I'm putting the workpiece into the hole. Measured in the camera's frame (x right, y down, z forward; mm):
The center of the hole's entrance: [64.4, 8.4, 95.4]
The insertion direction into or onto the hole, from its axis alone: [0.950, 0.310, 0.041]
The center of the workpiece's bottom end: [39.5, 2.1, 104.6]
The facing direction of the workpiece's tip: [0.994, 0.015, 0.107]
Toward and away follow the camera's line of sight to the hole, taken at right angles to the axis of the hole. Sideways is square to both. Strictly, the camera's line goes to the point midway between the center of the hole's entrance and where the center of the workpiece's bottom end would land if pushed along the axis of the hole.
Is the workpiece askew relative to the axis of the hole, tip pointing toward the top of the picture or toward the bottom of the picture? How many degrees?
16.5° up
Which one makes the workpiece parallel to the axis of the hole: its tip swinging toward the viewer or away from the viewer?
toward
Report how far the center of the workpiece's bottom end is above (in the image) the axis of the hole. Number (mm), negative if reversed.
-2.8
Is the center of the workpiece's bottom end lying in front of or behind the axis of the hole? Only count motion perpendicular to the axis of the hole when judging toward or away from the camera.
behind
